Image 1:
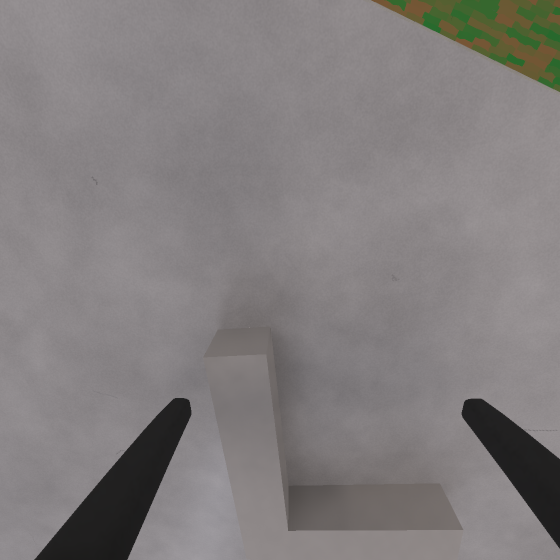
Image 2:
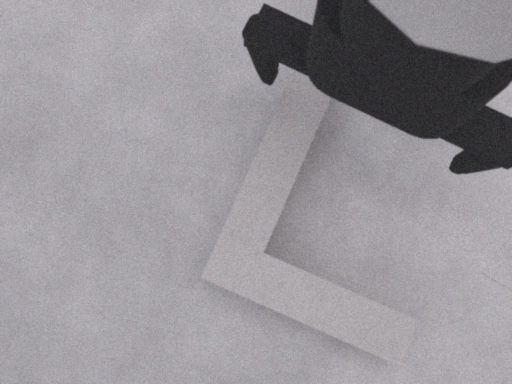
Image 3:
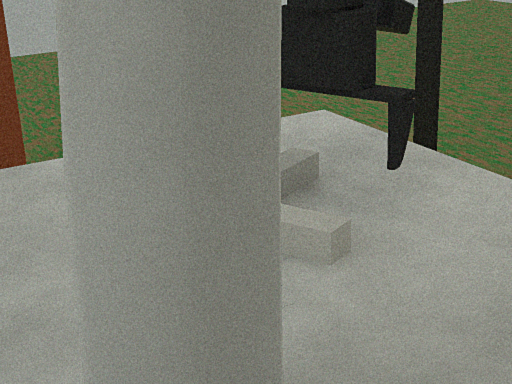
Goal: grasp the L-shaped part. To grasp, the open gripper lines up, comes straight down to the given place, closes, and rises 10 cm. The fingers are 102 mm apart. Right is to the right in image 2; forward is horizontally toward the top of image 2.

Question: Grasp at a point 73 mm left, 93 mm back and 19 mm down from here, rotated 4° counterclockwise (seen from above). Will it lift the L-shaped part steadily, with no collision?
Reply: No.
